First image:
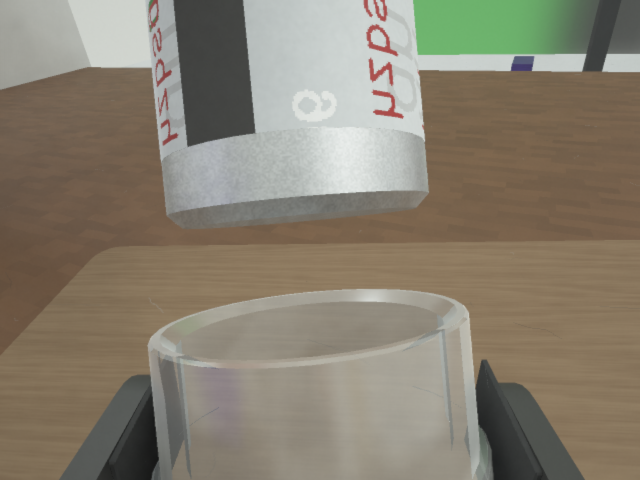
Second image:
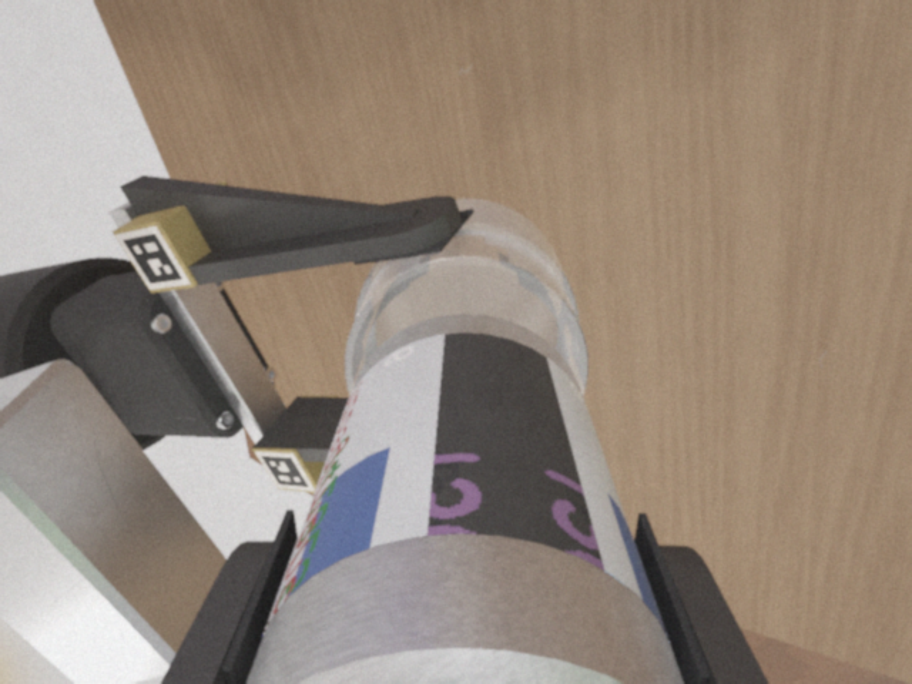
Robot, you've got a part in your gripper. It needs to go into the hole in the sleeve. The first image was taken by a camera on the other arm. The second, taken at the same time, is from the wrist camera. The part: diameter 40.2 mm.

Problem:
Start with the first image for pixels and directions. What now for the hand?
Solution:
It's lined up and straight, so slide it straight in.
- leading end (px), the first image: (300, 219)
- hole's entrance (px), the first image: (309, 314)
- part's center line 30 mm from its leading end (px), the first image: (283, 30)
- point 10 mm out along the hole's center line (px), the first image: (303, 252)
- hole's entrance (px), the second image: (466, 374)
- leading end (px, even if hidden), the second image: (466, 416)
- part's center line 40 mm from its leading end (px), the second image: (465, 603)
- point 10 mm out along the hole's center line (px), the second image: (466, 400)
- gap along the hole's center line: 15.4 mm
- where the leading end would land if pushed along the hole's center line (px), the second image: (466, 374)
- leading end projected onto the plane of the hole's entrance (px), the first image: (309, 314)
